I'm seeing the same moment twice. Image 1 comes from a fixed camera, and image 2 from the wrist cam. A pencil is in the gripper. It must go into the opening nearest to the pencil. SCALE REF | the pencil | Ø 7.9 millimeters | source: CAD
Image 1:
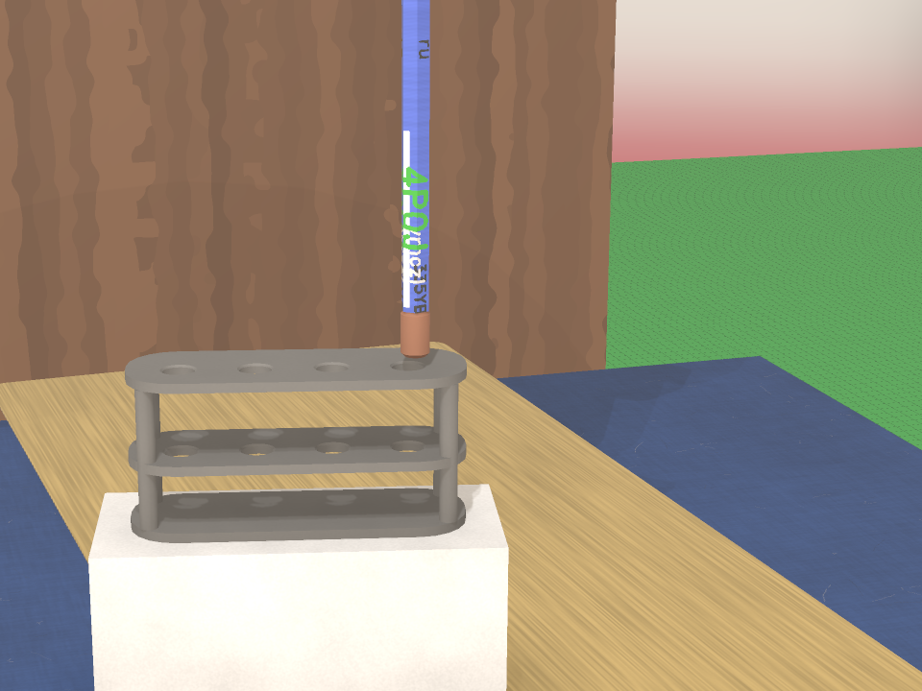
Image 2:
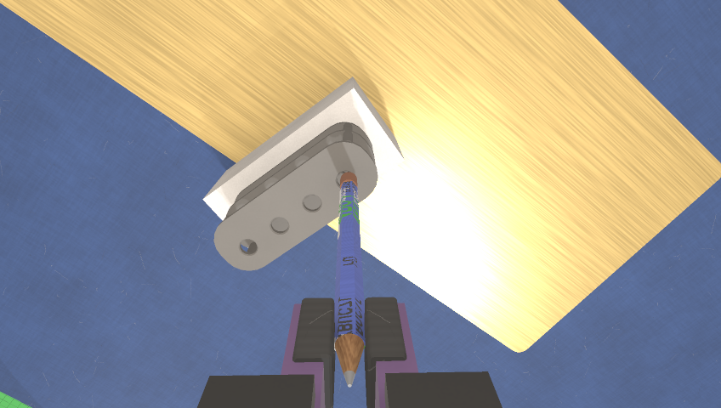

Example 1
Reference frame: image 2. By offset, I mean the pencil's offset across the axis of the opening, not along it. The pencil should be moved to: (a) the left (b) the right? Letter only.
a

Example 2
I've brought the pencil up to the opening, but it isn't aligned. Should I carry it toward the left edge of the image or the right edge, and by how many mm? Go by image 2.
The left edge, 1.4 mm

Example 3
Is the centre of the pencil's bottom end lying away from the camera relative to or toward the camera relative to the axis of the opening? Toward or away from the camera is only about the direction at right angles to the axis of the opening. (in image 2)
toward

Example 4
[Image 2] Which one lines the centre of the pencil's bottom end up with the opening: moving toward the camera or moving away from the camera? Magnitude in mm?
1.5 mm away

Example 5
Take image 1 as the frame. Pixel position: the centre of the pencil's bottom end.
(415, 355)

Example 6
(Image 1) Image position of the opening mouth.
(407, 365)

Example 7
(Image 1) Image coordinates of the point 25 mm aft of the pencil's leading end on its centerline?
(415, 264)

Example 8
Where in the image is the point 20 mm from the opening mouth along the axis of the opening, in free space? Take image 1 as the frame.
(408, 293)

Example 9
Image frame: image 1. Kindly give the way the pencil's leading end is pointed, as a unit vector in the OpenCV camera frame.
[-0.01, 0.96, 0.27]

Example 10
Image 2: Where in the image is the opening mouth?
(345, 180)

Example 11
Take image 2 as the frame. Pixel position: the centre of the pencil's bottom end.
(348, 179)

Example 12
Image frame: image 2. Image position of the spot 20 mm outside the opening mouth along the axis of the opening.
(345, 195)

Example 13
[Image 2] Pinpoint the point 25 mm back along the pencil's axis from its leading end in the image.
(348, 199)

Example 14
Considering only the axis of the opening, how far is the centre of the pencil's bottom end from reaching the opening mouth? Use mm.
2.8 mm

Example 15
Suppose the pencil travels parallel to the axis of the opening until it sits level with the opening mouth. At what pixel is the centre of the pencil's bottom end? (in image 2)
(348, 177)

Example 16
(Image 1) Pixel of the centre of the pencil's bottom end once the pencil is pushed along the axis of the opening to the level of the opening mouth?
(415, 365)
